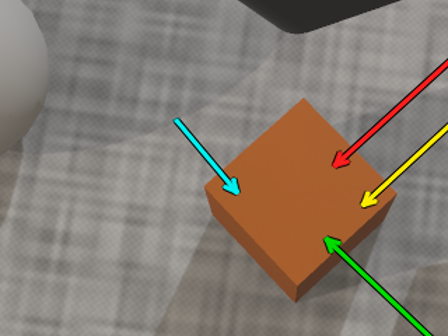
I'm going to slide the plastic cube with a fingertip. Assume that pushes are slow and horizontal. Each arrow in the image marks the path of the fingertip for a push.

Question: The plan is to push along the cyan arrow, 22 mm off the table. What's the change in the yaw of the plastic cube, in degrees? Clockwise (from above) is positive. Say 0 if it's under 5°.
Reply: -28
